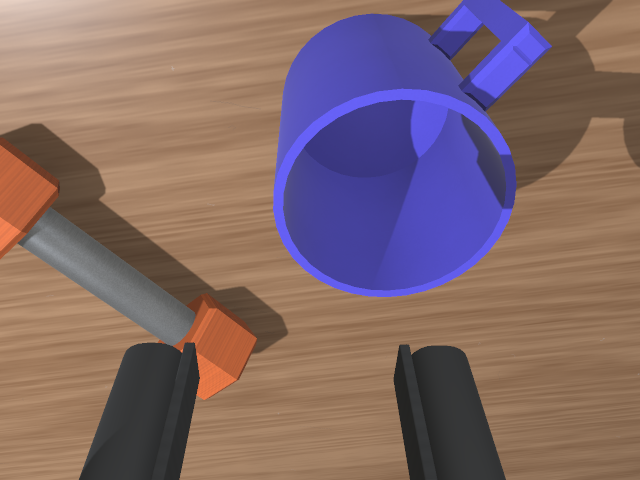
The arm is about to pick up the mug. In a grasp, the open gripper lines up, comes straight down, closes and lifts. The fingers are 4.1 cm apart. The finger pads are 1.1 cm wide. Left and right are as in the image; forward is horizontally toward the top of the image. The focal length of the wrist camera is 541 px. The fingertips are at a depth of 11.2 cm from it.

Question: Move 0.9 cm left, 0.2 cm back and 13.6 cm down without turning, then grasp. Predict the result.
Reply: It's held firmly, and lifts cleanly.

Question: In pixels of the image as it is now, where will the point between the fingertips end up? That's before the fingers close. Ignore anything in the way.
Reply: (279, 113)

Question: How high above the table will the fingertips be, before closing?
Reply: 4.3 cm

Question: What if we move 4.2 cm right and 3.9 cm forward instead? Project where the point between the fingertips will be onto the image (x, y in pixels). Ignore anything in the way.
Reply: (541, 198)

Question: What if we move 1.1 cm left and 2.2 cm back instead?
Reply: (254, 426)
